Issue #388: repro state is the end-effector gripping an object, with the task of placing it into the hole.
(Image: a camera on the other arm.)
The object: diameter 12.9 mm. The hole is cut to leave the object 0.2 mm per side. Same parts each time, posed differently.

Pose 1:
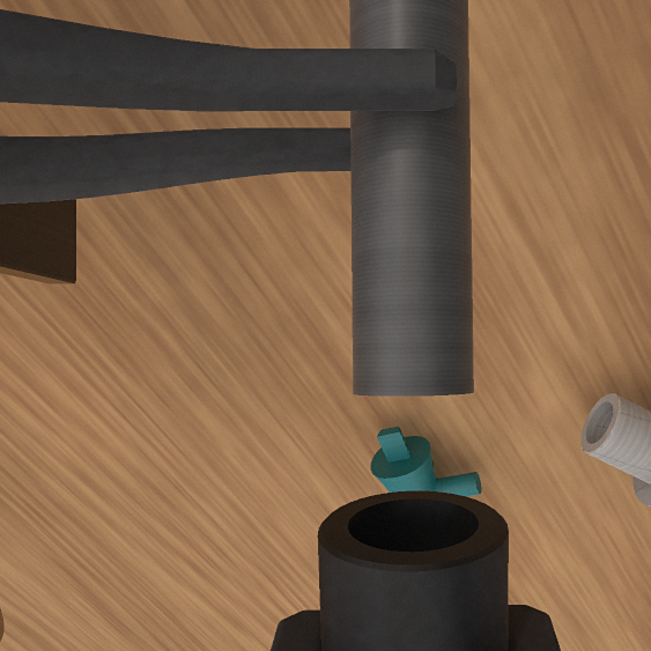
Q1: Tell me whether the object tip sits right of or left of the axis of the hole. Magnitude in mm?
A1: right, 0.2 mm
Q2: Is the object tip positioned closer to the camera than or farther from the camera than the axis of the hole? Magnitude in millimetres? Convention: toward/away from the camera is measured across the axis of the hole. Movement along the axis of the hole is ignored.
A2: farther, 4.9 mm
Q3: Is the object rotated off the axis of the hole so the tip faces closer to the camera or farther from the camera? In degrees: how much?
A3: closer, 8 degrees

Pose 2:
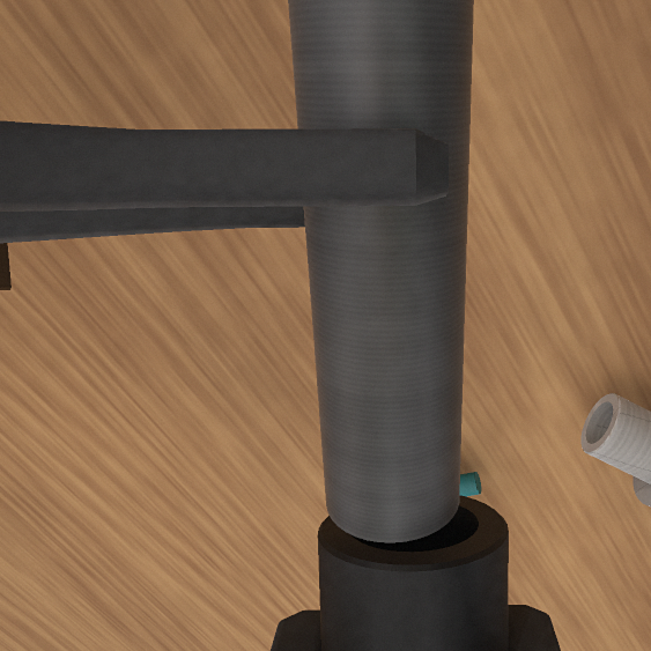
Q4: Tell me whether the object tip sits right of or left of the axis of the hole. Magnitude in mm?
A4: left, 2.0 mm
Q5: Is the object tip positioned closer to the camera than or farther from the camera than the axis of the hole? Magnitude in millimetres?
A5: closer, 2.1 mm
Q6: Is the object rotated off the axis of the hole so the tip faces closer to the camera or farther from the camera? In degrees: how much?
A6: farther, 17 degrees

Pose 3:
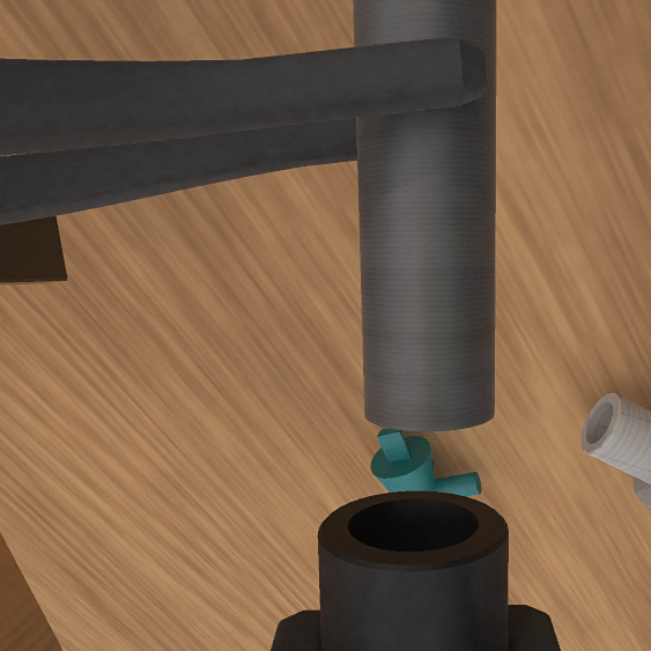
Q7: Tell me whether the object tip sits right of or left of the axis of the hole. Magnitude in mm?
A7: right, 1.8 mm
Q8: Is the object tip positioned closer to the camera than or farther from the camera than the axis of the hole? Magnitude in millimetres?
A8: farther, 0.1 mm
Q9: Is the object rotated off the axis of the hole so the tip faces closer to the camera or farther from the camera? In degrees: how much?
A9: farther, 2 degrees
